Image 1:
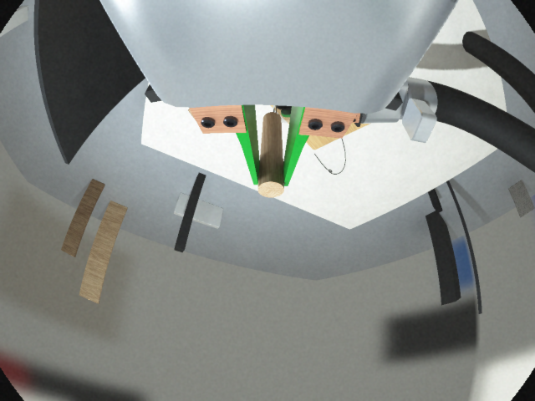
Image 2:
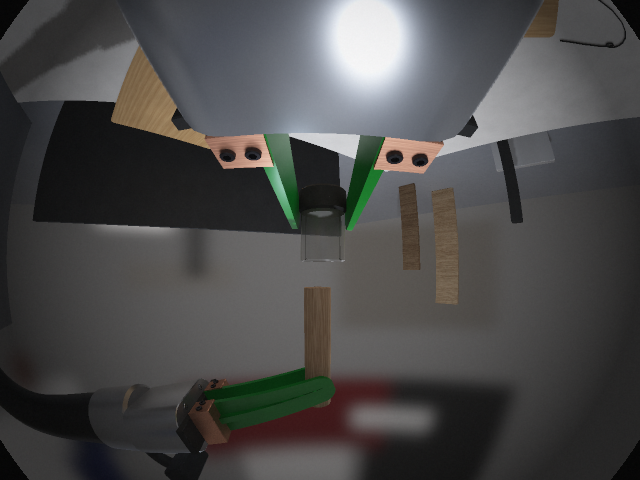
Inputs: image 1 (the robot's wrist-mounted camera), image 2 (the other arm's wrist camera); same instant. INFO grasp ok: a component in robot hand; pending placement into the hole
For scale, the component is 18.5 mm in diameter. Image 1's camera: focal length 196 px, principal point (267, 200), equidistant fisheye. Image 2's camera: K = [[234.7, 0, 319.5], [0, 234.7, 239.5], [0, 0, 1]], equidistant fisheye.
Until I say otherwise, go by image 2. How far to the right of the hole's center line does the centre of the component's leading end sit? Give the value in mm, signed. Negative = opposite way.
-4
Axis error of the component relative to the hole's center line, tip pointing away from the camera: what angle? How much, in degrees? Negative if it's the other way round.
1
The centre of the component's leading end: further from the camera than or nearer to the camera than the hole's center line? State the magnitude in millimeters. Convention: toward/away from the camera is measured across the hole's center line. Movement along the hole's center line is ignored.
further, 14 mm
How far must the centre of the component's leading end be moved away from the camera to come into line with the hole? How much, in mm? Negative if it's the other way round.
-14
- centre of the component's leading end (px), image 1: (272, 119)
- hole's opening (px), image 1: (285, 112)
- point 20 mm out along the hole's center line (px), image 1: (286, 122)
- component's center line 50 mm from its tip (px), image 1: (271, 152)
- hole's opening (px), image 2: (322, 261)
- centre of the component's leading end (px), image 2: (317, 287)
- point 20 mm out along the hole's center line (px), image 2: (322, 293)
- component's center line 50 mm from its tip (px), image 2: (317, 356)
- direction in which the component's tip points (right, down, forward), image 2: [0.00, -0.99, 0.14]
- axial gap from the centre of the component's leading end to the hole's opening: 18 mm
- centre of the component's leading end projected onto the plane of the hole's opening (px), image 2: (317, 261)
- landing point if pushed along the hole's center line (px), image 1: (272, 111)
